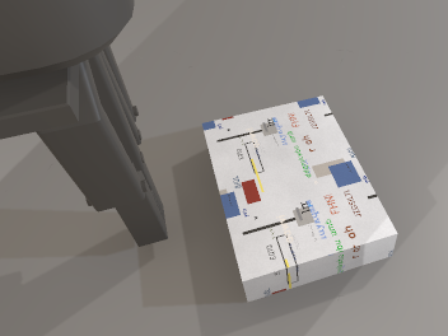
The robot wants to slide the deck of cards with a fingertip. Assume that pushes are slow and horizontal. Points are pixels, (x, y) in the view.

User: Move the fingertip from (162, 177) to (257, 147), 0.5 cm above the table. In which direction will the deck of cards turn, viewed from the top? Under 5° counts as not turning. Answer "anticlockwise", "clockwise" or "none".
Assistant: clockwise
